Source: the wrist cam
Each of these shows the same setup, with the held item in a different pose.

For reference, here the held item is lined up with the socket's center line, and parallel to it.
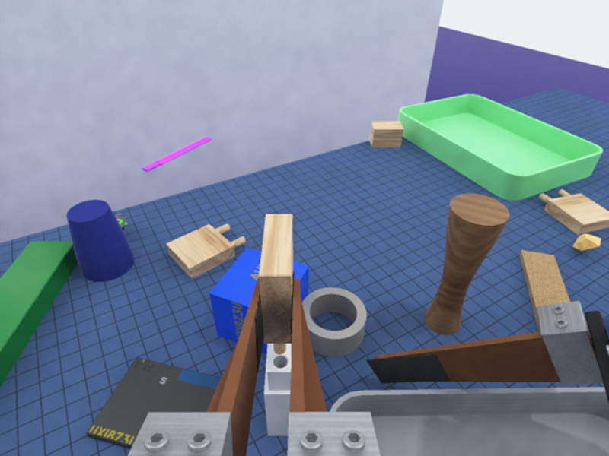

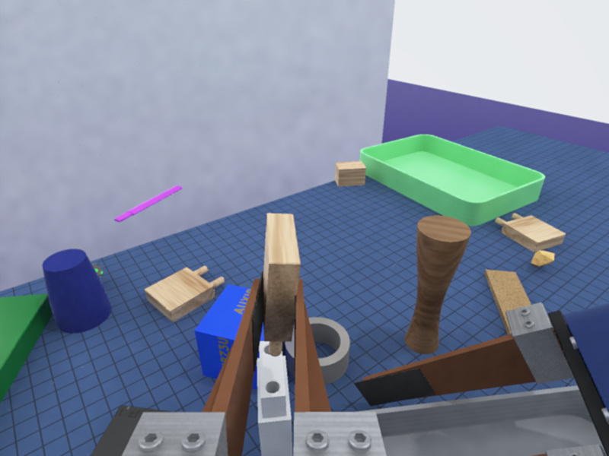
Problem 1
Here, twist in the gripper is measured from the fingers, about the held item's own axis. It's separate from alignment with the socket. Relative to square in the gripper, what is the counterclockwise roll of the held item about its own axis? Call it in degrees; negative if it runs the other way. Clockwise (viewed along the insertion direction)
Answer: 5

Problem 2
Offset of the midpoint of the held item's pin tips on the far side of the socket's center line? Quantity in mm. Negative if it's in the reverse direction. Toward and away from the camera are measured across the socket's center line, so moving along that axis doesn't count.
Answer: -0.4

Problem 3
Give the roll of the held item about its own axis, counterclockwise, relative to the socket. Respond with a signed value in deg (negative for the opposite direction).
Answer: -1

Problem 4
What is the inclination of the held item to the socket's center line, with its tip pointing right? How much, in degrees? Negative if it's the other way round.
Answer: -6
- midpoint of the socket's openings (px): [271, 366]

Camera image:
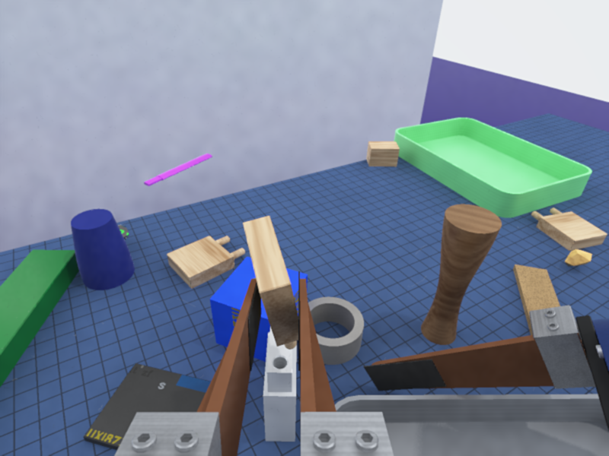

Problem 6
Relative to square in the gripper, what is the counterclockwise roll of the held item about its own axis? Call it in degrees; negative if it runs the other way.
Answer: 15

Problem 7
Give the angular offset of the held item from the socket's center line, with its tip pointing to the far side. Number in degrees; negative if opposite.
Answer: 11

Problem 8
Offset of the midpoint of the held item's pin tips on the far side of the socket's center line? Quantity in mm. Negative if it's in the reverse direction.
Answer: 0.7

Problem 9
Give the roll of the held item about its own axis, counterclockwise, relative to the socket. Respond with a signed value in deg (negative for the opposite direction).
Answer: 14

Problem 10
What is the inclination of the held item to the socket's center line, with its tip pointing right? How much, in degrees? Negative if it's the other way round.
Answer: 8
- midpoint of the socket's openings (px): [280, 342]

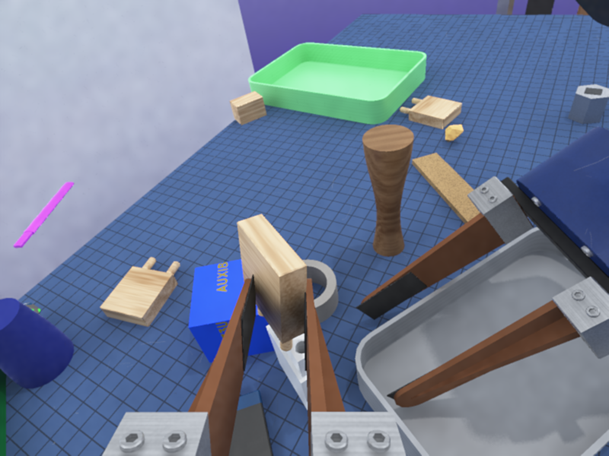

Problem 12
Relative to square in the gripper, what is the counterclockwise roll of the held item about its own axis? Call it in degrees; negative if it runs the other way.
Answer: 30

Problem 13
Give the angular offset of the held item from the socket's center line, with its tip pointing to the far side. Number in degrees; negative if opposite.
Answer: -3

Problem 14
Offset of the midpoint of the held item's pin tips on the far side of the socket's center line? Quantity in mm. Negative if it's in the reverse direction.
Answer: -2.5

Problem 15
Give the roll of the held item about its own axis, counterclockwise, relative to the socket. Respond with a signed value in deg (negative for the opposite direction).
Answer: 1

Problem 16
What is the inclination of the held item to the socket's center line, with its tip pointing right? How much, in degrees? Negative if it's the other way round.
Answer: -10
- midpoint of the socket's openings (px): [290, 329]

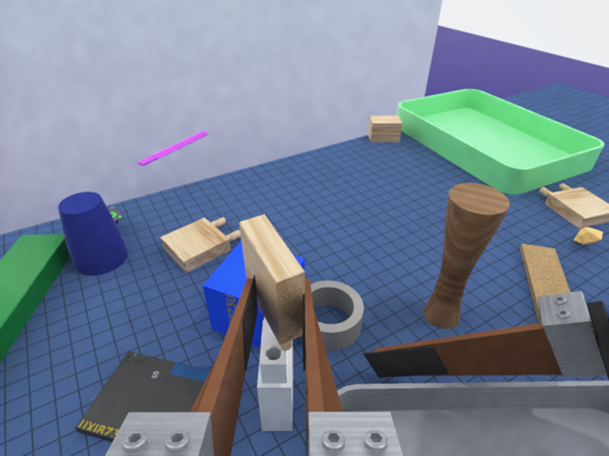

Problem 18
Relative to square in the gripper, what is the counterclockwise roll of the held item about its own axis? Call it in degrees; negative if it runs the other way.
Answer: 27

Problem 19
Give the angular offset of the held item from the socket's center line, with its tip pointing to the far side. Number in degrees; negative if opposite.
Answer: 3

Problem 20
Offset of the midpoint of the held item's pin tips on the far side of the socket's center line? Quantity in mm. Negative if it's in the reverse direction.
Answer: 2.2

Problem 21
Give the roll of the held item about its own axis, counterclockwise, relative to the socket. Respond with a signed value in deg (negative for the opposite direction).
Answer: 27

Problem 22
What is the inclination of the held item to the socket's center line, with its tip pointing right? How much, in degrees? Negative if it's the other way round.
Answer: 1
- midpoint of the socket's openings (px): [275, 332]

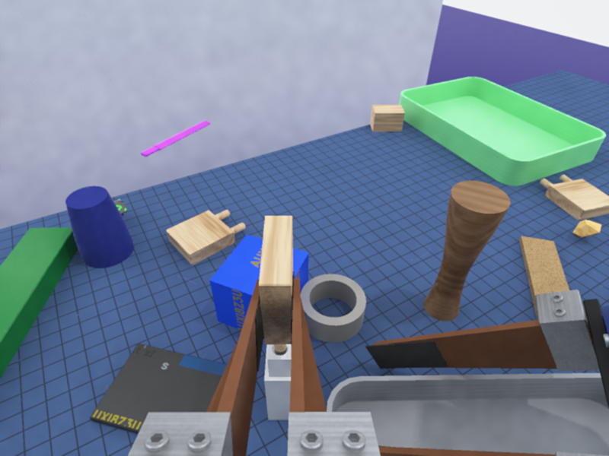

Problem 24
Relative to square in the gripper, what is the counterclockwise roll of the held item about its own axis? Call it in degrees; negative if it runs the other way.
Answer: 0

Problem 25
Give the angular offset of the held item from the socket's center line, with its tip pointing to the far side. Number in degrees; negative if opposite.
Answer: 3

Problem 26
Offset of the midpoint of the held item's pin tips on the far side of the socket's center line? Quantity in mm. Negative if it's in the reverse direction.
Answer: -2.2

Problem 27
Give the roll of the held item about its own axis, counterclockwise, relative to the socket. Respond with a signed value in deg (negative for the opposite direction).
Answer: 0

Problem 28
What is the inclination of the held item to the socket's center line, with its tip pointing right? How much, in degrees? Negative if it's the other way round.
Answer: 0
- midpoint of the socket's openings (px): [281, 327]

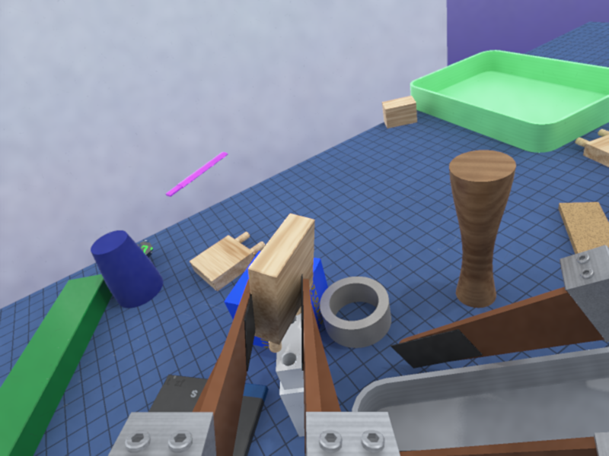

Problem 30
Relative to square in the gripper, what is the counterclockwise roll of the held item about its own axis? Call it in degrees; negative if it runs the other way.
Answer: -23

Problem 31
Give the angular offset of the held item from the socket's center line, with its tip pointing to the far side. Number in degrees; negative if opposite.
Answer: 5

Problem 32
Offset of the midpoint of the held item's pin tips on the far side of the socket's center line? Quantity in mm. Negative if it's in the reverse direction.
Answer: 2.5

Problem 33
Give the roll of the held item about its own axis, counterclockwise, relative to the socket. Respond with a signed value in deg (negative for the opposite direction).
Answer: -23

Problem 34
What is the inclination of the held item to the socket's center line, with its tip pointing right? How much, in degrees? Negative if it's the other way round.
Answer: -12
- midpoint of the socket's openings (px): [289, 337]

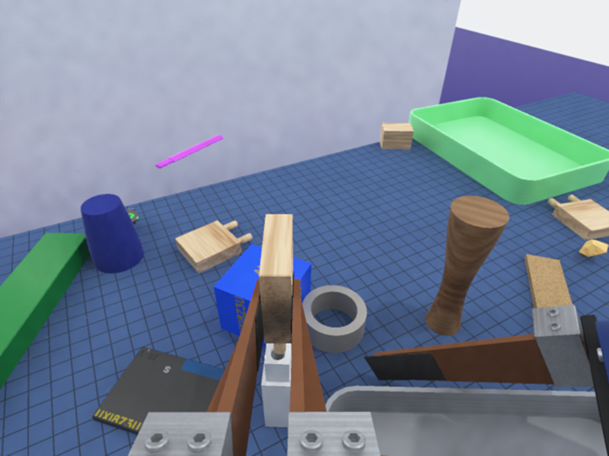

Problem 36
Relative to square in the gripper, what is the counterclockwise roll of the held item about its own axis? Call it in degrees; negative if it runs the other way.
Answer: 0

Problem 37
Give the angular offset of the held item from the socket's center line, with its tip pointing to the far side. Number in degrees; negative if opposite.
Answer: 0

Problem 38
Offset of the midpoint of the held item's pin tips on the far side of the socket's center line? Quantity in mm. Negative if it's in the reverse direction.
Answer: -5.7

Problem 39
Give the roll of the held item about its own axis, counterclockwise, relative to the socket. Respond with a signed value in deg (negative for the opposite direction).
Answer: 2

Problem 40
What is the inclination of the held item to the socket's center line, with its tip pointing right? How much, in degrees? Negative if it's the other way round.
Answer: 0
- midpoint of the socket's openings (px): [279, 333]
